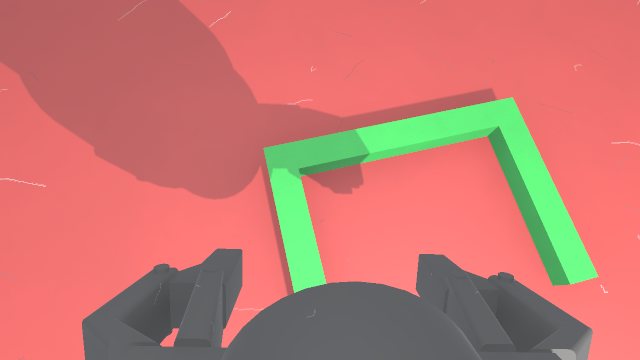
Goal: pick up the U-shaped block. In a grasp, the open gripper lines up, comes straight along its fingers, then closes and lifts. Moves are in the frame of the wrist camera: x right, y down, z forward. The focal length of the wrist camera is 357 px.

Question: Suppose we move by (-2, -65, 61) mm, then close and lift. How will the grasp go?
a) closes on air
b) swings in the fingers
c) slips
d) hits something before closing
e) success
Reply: a

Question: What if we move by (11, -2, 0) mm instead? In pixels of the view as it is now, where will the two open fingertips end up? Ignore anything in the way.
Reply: (272, 264) and (446, 268)

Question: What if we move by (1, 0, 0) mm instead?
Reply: (245, 268) and (420, 272)
